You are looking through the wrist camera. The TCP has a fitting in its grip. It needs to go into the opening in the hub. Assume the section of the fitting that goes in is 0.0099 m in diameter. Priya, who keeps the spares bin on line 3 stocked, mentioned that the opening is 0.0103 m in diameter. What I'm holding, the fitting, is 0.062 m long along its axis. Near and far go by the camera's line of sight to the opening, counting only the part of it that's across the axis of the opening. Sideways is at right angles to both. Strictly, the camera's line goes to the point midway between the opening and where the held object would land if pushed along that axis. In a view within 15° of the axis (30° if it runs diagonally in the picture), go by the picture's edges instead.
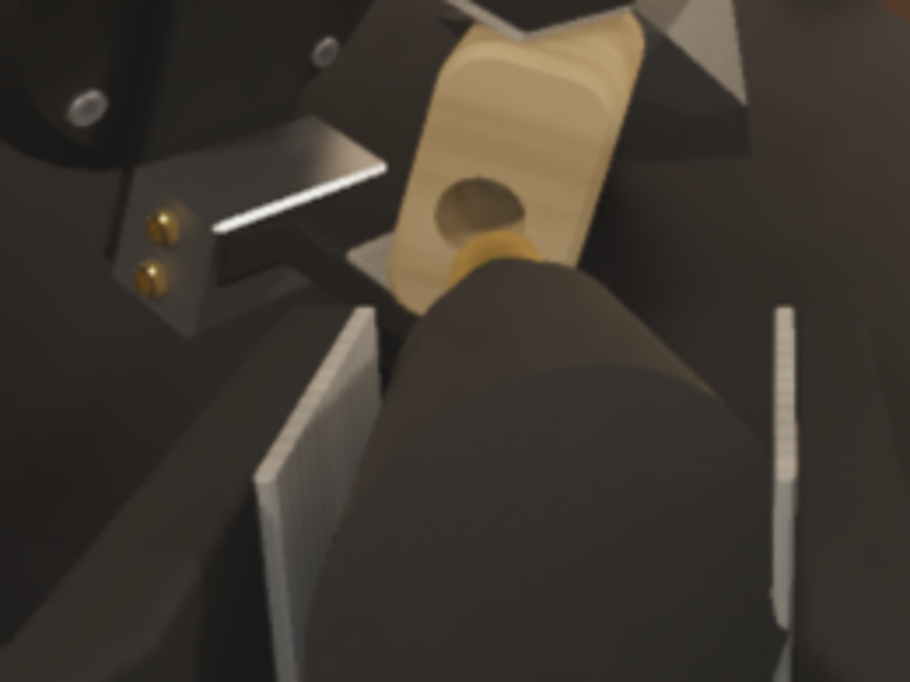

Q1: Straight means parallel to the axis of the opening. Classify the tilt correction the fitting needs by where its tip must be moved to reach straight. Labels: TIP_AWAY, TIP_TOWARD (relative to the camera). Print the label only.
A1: TIP_TOWARD

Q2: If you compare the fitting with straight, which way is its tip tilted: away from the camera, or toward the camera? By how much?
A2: Away from the camera, 22 degrees

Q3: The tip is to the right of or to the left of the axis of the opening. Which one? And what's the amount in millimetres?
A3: 4.3 mm right

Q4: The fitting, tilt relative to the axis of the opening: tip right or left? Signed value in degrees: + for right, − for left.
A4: -9

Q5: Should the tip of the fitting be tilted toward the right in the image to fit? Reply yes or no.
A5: yes

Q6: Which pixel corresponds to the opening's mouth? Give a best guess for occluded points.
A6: (480, 218)

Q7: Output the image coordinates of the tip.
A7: (496, 277)

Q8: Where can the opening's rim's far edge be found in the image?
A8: (463, 254)

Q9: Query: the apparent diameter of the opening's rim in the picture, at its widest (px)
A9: 92

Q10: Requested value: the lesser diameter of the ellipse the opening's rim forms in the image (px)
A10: 80

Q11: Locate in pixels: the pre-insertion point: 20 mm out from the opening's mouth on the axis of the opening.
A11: (427, 327)

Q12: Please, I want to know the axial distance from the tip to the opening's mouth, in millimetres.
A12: 9.5

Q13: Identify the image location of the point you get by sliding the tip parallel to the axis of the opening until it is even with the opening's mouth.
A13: (517, 228)

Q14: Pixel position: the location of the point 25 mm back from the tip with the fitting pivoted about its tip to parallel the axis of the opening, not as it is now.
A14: (424, 447)
